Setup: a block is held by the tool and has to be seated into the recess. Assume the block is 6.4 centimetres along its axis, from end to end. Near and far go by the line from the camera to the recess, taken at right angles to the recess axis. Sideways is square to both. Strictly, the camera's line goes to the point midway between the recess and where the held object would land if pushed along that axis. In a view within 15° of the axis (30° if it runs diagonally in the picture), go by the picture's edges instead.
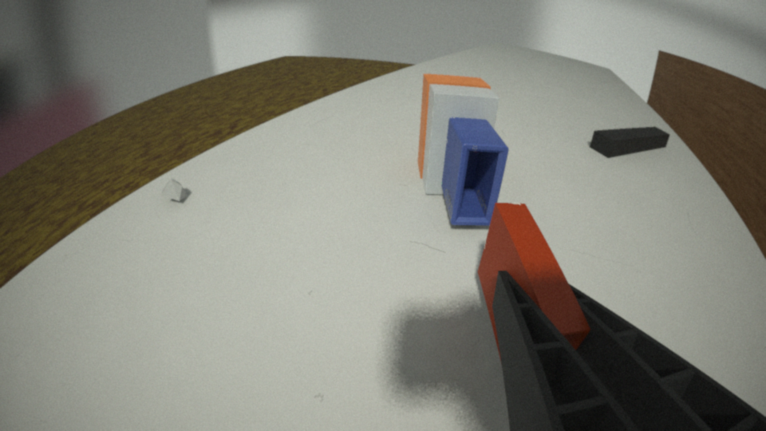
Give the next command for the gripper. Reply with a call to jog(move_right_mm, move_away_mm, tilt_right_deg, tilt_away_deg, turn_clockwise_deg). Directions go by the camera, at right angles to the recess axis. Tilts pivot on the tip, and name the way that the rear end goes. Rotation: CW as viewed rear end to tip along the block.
jog(0.2, -0.1, 0, 0, 0)

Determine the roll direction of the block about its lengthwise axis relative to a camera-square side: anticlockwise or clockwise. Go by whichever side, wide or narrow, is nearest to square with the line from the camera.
Clockwise
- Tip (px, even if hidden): [500, 239]
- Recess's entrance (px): [479, 188]
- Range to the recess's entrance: 18.4 cm
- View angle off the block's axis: 43 degrees
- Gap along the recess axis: 43 mm
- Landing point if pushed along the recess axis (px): [478, 188]
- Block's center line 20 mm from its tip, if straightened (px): [512, 271]
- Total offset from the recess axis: 0 mm
